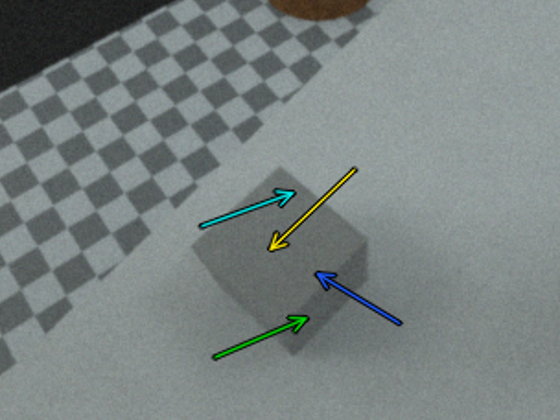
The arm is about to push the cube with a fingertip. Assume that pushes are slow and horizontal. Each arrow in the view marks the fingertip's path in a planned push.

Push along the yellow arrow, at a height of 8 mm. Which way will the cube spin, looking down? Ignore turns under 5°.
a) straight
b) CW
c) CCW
c
